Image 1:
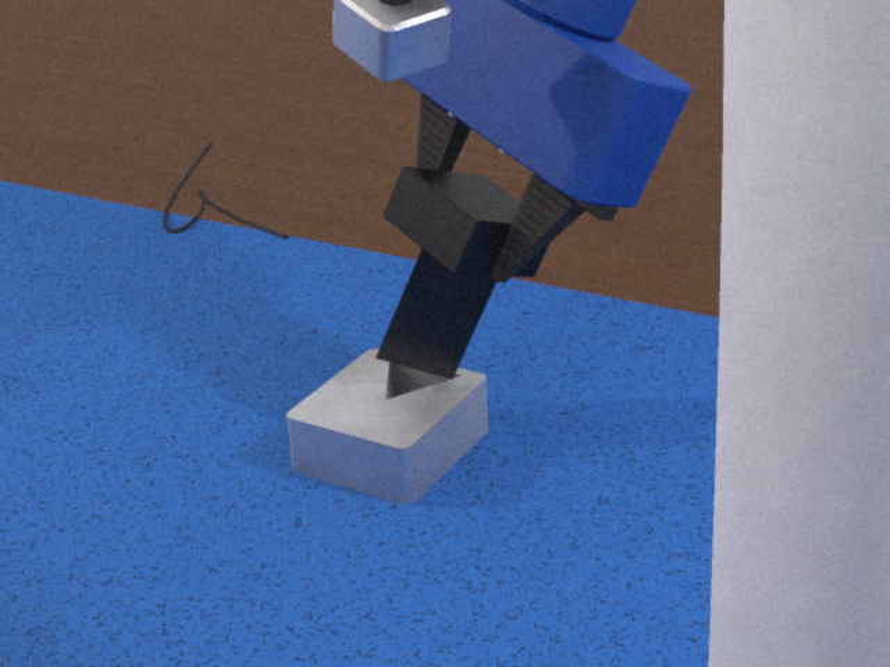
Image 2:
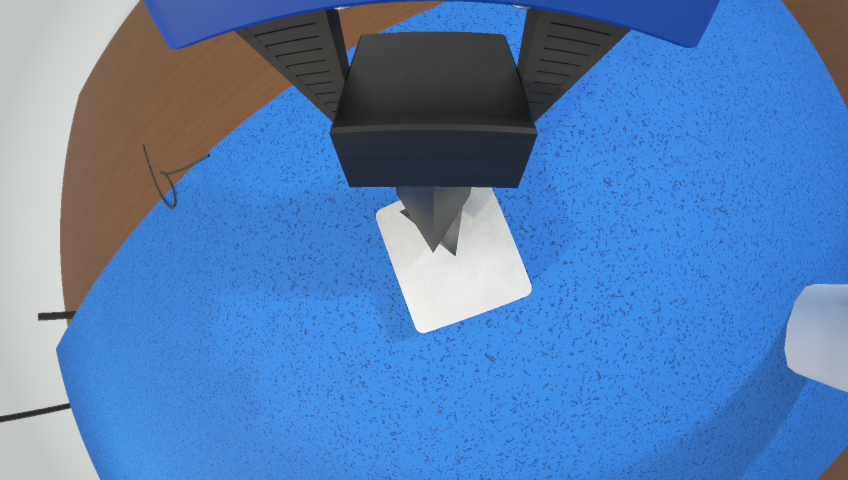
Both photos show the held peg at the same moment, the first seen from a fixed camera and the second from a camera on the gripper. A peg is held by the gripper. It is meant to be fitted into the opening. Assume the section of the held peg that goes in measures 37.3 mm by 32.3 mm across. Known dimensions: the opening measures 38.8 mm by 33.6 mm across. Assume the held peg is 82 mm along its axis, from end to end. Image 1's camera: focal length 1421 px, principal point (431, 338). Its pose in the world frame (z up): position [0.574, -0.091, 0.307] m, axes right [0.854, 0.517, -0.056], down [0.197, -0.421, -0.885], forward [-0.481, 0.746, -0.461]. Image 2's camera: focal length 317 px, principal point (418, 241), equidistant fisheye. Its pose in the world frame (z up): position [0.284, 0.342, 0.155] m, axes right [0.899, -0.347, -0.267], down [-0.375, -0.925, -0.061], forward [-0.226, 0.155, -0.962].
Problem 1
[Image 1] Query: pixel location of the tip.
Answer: (410, 357)
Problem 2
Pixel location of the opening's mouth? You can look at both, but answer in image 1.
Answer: (412, 377)
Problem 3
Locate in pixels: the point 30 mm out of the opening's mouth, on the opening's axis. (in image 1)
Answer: (408, 318)
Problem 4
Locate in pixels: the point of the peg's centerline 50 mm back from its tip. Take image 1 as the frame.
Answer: (452, 261)
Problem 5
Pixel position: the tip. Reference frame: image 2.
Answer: (433, 212)
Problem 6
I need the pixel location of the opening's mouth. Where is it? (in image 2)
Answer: (439, 216)
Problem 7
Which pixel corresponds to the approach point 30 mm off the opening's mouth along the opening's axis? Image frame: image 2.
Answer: (425, 206)
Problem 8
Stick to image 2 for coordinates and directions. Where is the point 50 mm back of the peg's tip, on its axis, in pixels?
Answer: (433, 141)
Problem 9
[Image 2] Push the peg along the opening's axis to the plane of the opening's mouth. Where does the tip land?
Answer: (437, 215)
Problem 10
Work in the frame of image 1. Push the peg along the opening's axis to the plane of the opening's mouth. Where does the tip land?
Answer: (411, 376)
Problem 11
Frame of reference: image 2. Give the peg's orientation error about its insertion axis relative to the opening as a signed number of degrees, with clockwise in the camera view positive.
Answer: 19°
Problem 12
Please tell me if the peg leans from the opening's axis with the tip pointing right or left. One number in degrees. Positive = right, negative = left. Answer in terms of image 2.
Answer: -12
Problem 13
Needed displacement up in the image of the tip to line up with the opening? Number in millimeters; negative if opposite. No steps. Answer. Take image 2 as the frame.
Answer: -1
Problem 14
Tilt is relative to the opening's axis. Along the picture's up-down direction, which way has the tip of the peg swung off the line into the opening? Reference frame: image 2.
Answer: Downward
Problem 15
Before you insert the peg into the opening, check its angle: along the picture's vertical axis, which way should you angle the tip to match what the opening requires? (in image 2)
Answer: Up
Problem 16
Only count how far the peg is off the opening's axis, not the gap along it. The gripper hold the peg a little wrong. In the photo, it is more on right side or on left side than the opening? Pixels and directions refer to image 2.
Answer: Left side
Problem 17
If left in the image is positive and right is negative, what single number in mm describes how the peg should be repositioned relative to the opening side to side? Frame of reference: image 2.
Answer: -1 mm
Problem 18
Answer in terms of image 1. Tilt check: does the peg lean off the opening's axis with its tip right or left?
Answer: left
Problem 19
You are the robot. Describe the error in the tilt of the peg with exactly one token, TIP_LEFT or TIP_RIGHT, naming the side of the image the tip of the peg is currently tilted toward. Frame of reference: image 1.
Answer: TIP_LEFT
